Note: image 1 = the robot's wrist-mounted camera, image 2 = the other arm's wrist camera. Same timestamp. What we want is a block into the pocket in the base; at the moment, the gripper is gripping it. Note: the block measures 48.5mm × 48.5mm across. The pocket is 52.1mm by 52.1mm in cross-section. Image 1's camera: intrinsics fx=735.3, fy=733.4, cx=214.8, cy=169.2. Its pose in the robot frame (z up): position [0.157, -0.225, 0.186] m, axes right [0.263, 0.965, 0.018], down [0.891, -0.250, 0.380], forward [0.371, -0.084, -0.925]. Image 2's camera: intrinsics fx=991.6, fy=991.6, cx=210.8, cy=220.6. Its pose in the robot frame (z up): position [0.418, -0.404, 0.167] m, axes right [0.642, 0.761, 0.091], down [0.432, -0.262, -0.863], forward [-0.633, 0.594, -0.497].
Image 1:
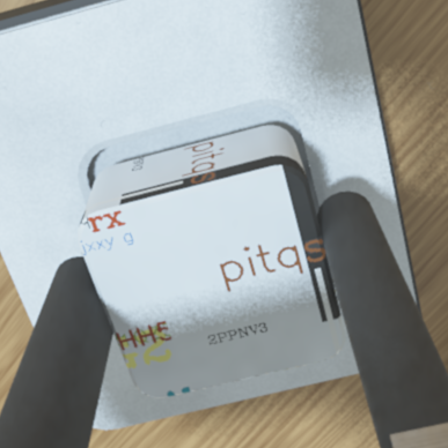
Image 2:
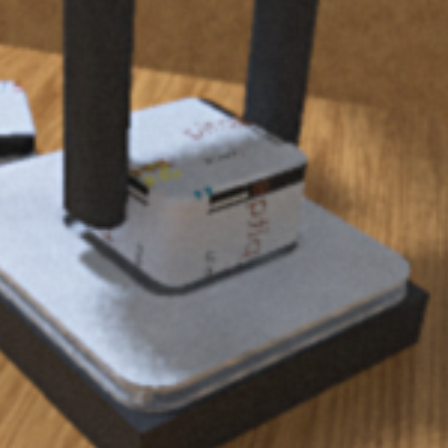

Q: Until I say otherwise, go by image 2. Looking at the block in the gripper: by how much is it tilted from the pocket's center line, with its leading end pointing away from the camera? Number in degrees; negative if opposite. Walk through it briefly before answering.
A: If it were straight, the block would be seen about 60° from end-on
It's seen about 60° from end-on
Its rear end leans 60 - 60 = 0°
So: 0
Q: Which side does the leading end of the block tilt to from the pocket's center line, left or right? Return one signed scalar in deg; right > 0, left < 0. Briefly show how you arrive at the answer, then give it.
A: Leading end at (183, 226)
20 mm back along its center line: (189, 163)
If it were straight, that would be at (189, 163)
The difference has a component of 0.2 px left
At about 3.68 px/mm, that's 0.2 / 3.68 = 0.1 mm
Its rear end leans asin(0.1 / 20) = 0° that way
So: 0
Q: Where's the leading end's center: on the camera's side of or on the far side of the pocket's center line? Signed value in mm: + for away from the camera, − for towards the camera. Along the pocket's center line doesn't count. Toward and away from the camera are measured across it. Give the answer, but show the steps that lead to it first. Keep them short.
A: Image 2: leading end at (183, 226), pocket at (180, 227)
Image 1: leading end at (214, 234), pocket at (213, 225)
Let g be the gap along the axis, d the offset away from image 2's camera, and s the offset to the right in image 2
s ≈ 1.0 mm
In image 2 it looks 0.4 mm out along the axis: 0.86 g + 0.51 d = 0.4
In image 1 it looks 2.2 mm out along the axis: 0.45 g - 0.79 d + 0.42 s = 2.2
Solving: g = 1.3 mm, d = -1.5 mm
So: -1.5
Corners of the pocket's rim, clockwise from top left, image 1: (76, 156), (293, 99), (339, 288), (143, 335)
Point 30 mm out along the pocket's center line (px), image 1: (215, 290)
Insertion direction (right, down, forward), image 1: [-0.02, -0.38, 0.92]
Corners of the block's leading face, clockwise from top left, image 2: (67, 212), (195, 173), (300, 240), (169, 291)
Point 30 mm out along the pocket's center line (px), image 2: (188, 131)
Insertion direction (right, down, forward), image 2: [-0.09, 0.86, 0.50]
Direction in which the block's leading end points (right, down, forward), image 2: [-0.09, 0.86, 0.50]
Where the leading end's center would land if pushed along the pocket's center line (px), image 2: (183, 230)
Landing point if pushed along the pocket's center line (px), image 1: (214, 231)
